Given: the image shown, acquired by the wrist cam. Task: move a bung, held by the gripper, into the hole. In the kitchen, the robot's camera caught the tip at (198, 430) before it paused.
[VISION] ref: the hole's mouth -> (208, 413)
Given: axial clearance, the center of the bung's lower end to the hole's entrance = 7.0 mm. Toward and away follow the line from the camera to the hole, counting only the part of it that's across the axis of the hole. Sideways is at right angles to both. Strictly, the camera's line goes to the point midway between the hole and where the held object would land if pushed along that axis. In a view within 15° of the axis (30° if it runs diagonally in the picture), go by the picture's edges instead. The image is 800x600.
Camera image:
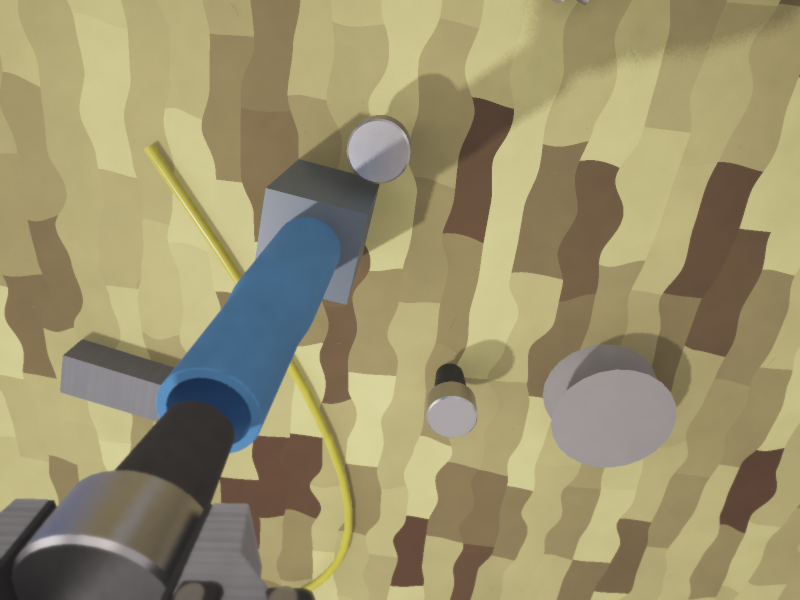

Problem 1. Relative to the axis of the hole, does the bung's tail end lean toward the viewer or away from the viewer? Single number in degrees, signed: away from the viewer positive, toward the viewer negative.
0
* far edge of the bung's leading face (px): (184, 453)
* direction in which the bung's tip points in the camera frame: [0.06, -0.42, 0.90]
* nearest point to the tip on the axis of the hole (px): (198, 430)
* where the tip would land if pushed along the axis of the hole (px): (208, 413)
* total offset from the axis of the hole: 0.0 mm
